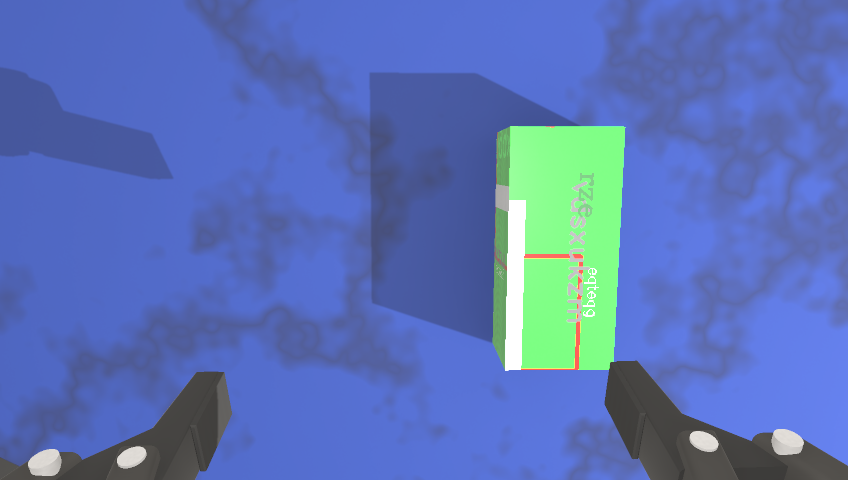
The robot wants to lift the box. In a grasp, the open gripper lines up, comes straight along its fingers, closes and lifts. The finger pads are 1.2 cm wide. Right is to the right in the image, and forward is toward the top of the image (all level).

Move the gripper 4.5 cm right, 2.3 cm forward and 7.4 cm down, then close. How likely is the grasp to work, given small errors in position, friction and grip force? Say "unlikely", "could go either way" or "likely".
likely

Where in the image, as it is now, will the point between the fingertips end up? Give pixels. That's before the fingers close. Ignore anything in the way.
(542, 243)

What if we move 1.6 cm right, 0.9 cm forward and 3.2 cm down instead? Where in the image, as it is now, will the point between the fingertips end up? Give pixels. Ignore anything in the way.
(472, 313)

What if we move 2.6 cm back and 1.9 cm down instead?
(419, 451)

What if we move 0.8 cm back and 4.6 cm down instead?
(418, 355)
